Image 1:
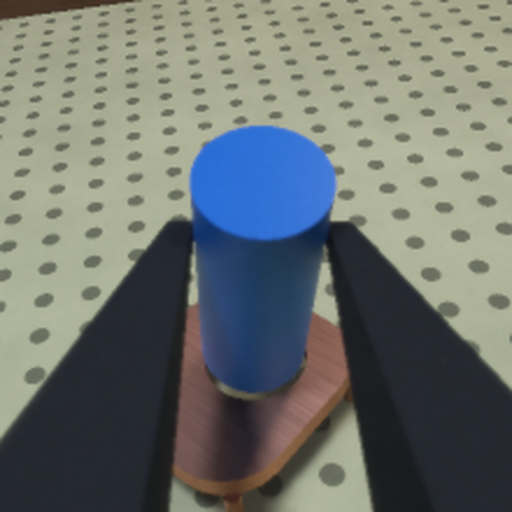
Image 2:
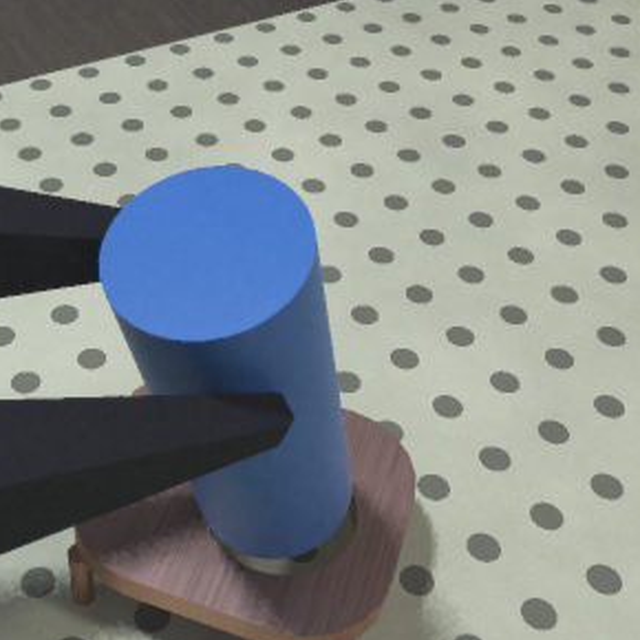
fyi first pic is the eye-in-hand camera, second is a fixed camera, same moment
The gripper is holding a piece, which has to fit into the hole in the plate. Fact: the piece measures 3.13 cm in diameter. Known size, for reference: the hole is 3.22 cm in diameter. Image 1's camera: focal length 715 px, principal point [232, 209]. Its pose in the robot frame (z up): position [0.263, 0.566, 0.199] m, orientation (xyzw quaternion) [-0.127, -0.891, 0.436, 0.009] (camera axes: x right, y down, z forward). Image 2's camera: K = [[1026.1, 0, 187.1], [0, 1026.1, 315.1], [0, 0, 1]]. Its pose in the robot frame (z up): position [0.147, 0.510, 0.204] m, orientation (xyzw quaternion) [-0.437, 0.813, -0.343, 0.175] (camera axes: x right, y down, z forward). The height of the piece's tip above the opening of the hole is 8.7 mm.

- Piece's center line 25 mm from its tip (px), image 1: [255, 302]
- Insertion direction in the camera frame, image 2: [-0.02, 0.71, 0.70]
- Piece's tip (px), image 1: [253, 343]
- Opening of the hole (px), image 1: [255, 356]
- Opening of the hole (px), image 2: [280, 507]
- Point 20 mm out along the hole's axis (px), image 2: [288, 448]
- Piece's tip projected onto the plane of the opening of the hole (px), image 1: [255, 362]
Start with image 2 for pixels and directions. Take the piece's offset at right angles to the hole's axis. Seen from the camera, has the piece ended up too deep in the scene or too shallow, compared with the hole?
Too shallow
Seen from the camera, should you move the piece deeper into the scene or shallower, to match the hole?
Deeper
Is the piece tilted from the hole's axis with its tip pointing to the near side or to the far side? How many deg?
12 degrees to the far side
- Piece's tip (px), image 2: [274, 485]
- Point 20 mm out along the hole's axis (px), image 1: [250, 312]
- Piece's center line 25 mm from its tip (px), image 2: [257, 427]
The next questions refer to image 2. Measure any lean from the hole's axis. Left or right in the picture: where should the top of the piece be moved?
Right
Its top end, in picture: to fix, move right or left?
right
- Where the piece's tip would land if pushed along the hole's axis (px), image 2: [271, 510]
